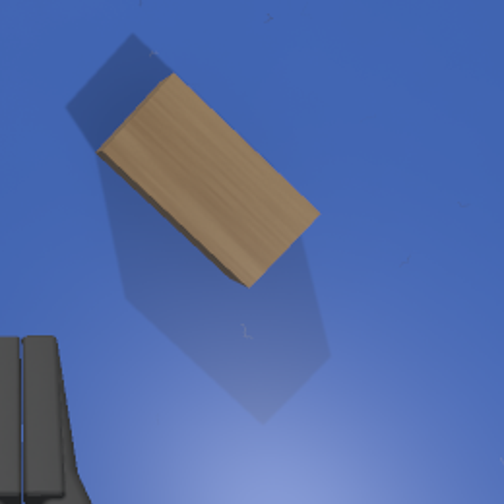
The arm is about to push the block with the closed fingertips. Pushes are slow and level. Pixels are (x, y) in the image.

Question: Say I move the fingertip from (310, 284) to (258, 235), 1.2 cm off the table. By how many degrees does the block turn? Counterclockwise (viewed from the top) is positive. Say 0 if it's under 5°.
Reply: 0
